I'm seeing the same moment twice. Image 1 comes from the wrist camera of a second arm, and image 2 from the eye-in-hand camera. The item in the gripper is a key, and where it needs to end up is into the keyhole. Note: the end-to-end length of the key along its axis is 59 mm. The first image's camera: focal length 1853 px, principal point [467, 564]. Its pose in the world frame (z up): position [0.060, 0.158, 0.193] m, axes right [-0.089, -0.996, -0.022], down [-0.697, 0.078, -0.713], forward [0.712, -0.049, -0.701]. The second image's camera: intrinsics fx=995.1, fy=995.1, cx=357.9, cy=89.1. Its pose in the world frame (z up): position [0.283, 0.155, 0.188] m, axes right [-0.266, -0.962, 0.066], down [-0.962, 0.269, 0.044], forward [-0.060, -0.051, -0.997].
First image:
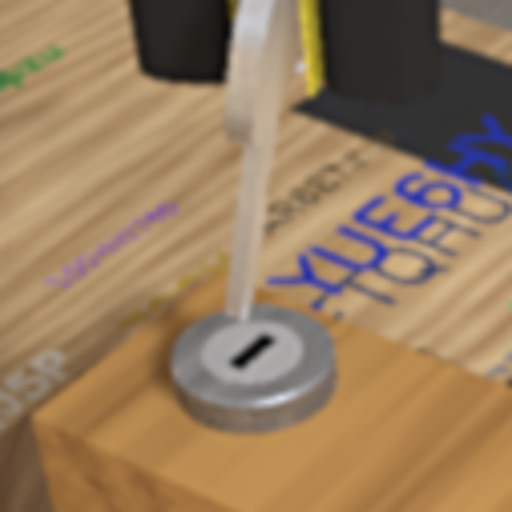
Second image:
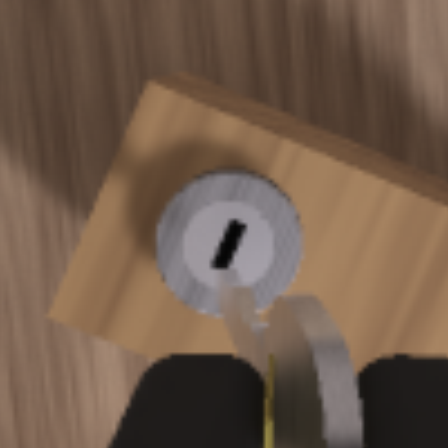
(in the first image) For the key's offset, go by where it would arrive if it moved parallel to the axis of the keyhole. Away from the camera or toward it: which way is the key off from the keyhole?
toward
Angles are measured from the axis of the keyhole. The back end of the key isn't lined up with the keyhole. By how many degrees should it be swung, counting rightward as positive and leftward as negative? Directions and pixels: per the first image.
-10°
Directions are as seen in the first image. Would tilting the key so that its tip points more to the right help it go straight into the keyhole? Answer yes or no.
yes
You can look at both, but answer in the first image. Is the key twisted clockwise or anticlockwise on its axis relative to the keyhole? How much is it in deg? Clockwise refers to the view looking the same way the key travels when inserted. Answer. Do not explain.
Anticlockwise, 22°
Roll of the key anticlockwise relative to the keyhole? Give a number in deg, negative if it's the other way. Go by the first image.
22
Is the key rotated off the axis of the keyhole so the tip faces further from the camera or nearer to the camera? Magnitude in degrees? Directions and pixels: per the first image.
Further, 11°
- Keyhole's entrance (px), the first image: [252, 351]
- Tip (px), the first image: [239, 311]
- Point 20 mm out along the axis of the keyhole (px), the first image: [235, 225]
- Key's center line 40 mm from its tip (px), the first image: [270, 64]
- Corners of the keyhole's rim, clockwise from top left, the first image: [226, 363], [262, 333], [278, 339], [241, 370]
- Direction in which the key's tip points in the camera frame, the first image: [-0.18, 0.58, 0.79]
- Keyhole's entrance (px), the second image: [228, 245]
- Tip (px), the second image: [224, 276]
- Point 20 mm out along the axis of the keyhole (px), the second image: [218, 277]
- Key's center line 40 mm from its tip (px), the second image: [290, 410]
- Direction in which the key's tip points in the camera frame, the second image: [-0.29, -0.16, 0.94]
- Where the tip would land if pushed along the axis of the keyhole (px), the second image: [228, 263]
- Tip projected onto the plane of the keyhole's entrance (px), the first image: [246, 363]
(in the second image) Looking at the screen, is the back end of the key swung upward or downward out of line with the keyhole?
downward
